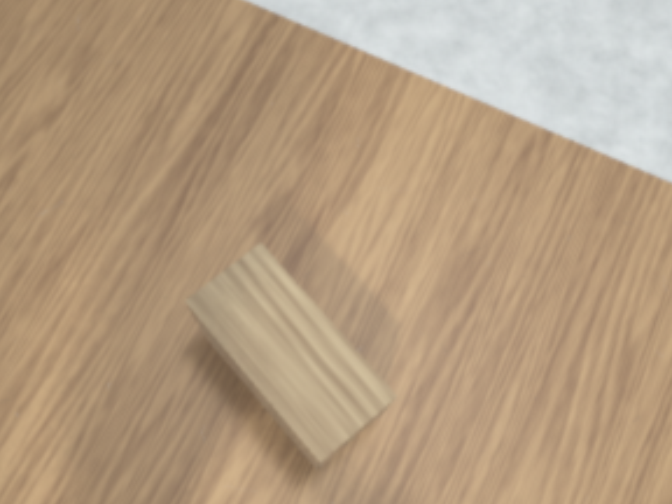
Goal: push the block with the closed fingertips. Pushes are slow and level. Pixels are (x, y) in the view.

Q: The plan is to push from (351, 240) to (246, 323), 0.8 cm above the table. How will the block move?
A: It slides, and turns counterclockwise by about 40° (seen from above).
